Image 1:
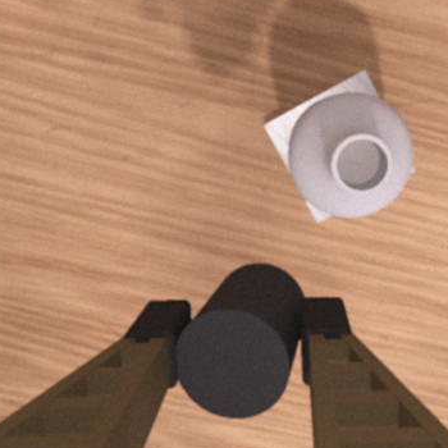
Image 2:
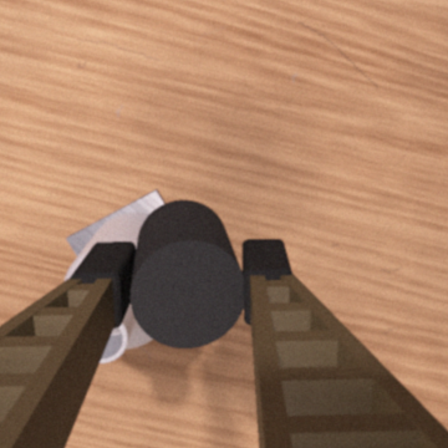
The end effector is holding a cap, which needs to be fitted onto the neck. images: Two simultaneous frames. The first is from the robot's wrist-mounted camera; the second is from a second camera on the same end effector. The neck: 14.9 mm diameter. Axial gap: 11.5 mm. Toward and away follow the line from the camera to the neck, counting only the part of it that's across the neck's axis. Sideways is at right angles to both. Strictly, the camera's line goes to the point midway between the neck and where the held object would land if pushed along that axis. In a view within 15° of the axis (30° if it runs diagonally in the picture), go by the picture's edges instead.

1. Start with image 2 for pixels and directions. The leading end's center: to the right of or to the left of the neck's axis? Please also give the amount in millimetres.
Right, 10.3 mm
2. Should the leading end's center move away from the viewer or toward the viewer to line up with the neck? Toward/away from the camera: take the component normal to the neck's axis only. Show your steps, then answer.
Leading end at [182, 242], neck at [99, 338]
Gap along the axis ≈ 11.5 mm
Pushed straight on, it lands at [187, 226]
Its miss has a component of 135.2 px toward the viewer
Scale that way ≈ 3.61 px/mm
Offset = 135.2 / 3.61 = 37.5 mm
=> Away
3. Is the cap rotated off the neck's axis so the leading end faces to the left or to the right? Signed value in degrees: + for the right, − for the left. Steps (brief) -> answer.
Leading end at [182, 242]
20 mm back along its center line: [187, 277]
If it were straight, that would be at [173, 278]
The difference has a component of 12.4 px to the right
At about 5.15 px/mm, that's 12.4 / 5.15 = 2.4 mm
Its back end leans asin(2.4 / 20) = 7° that way, so its leading end points to the left
=> -7
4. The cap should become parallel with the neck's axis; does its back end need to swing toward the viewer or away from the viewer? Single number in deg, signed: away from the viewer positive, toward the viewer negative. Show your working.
Leading end at [182, 242]
20 mm back along its center line: [187, 277]
If it were straight, that would be at [173, 278]
The difference has a component of 5.7 px toward the viewer
At about 4.85 px/mm, that's 5.7 / 4.85 = 1.2 mm
Its back end leans asin(1.2 / 20) = 3° that way, so its leading end points away from the viewer
=> +3
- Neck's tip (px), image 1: [362, 165]
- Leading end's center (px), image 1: [261, 306]
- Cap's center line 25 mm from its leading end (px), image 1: [235, 357]
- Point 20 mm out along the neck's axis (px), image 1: [375, 175]
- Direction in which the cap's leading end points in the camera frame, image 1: [0.12, -0.20, 0.97]
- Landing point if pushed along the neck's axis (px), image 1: [263, 289]
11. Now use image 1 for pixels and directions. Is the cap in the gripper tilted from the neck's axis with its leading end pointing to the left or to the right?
Right
